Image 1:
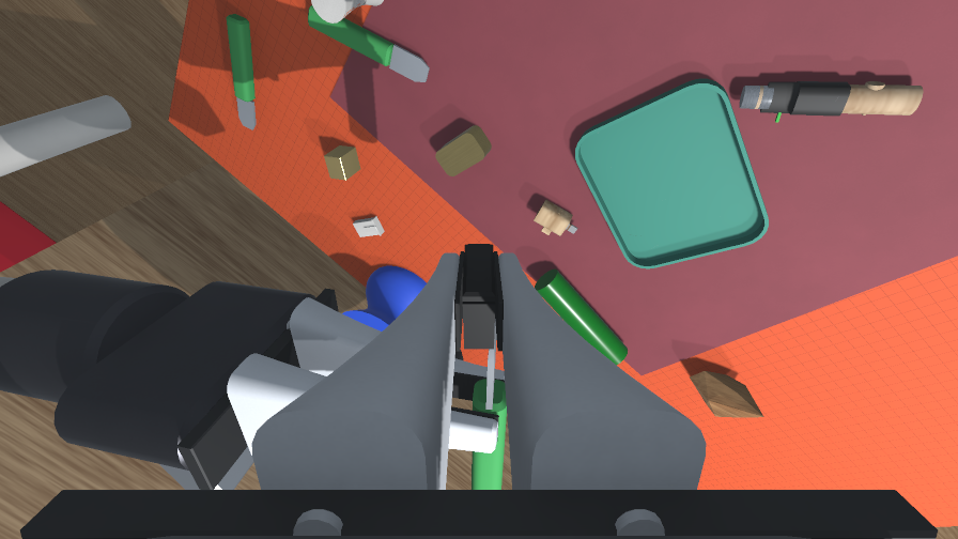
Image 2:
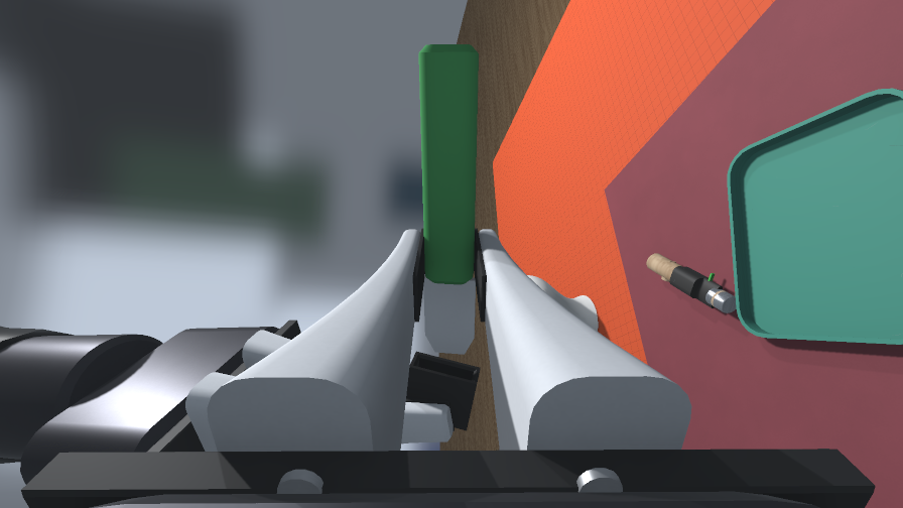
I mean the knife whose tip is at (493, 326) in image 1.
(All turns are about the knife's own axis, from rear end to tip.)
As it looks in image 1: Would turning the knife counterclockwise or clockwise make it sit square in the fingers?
Clockwise

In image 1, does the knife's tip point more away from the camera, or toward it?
Toward
